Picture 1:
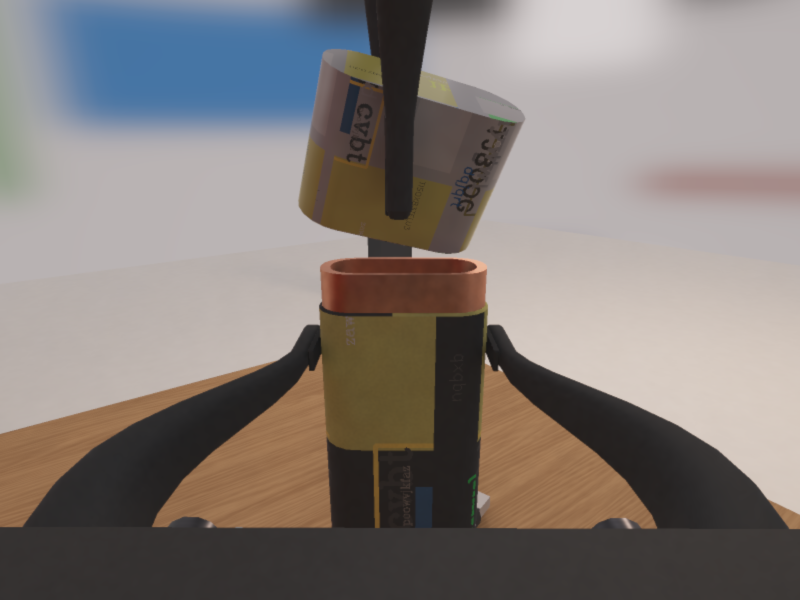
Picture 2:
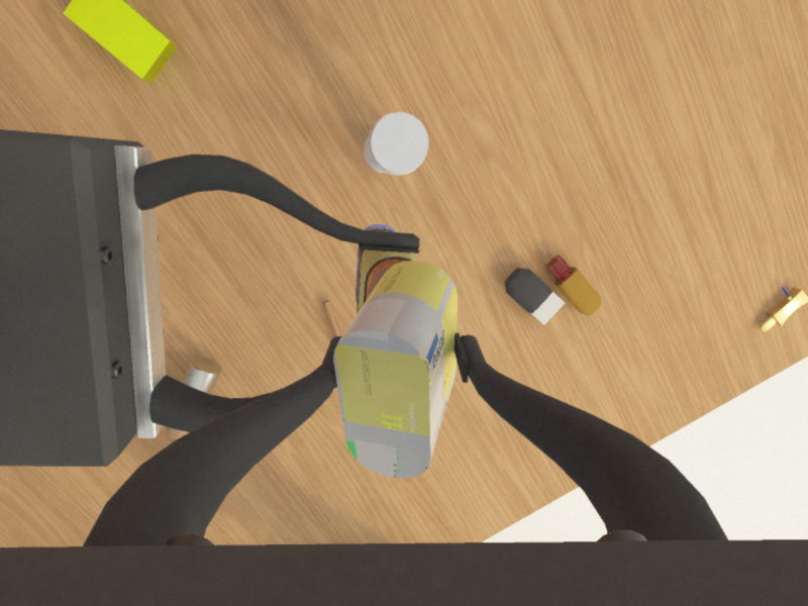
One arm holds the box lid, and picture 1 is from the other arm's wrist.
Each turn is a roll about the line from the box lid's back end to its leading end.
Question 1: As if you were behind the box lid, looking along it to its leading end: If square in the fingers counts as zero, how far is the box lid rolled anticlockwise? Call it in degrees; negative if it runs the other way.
2

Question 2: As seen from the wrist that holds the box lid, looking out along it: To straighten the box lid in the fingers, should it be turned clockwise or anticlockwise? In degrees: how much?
Clockwise, 2 degrees

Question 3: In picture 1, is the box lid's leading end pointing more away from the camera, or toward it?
Away

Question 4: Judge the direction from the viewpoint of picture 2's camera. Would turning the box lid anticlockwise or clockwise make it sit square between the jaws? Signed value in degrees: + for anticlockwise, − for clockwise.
-2
